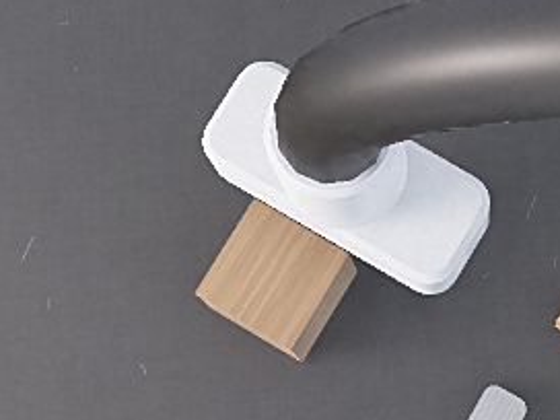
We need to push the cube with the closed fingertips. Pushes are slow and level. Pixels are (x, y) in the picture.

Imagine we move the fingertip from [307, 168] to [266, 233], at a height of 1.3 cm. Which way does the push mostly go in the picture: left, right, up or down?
down

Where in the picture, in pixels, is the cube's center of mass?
[278, 282]

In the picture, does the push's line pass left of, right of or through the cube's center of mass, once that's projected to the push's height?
Left of it

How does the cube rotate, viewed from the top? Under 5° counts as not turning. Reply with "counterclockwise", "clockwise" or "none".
counterclockwise
